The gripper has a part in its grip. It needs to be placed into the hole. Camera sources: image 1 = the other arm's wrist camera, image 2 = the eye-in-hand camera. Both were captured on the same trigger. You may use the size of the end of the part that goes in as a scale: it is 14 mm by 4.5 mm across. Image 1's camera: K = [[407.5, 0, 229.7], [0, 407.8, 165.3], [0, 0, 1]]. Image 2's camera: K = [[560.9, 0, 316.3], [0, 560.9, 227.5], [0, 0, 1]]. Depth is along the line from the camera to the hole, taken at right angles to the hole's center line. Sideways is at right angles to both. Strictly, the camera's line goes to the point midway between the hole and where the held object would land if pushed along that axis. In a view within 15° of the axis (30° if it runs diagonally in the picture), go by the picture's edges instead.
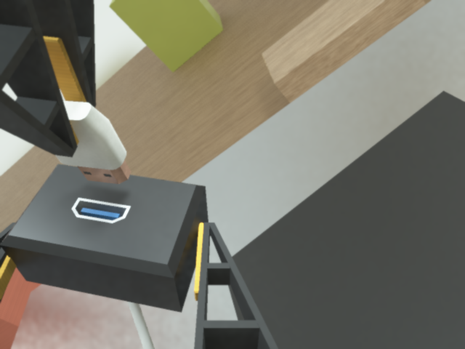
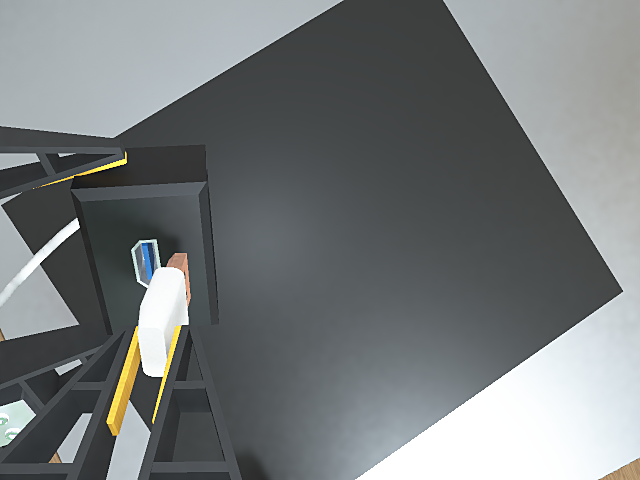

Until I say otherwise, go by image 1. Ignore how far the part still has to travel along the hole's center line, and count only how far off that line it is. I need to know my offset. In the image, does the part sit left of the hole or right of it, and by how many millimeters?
Right of it, 4.9 mm

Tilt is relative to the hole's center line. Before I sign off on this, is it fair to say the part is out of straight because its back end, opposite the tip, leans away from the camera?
No

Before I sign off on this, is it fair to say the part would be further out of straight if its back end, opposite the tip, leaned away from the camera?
No

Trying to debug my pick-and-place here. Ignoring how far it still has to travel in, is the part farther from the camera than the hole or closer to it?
Farther

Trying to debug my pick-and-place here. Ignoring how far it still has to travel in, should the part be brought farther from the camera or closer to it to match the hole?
Closer

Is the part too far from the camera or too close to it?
Too far from the camera, by 6.7 mm.

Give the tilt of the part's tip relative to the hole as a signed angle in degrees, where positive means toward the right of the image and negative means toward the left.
+10°

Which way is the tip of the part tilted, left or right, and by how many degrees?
Right, 10 degrees

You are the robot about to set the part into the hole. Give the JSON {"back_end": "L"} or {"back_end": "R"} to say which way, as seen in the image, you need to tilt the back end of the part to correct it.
{"back_end": "R"}
